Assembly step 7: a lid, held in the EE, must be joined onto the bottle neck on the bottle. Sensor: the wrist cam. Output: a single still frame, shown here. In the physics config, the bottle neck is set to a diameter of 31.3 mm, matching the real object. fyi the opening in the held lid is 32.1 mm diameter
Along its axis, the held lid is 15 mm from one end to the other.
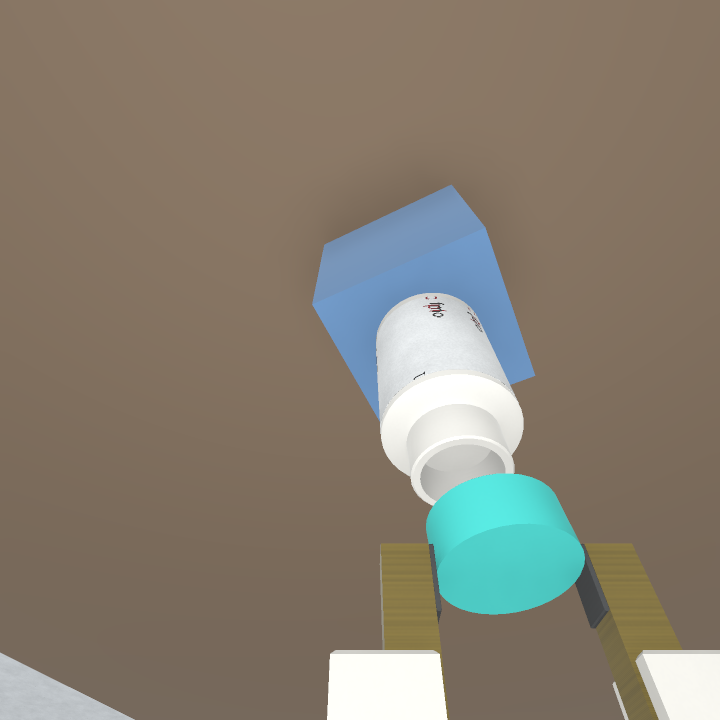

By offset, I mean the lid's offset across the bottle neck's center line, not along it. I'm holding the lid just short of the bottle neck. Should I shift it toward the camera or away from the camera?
I should shift it away from the camera.

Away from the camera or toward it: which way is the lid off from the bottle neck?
toward

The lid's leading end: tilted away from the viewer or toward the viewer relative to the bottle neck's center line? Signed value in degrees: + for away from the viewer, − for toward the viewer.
-1

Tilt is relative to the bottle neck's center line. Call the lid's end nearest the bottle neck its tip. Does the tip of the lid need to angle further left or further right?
Further right

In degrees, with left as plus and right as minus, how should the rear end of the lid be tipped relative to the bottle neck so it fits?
+2°

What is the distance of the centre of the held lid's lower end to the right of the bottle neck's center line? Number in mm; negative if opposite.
4.7

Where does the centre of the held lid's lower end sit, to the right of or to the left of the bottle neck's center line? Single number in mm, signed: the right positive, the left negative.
4.7
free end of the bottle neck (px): (462, 476)
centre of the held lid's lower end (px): (492, 520)
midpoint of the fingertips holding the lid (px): (502, 553)
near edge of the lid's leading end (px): (480, 475)
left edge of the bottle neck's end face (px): (414, 487)
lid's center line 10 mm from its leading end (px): (503, 553)
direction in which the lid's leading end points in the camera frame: [-0.04, -0.53, 0.85]
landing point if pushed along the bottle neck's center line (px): (477, 471)
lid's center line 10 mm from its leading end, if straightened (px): (501, 552)
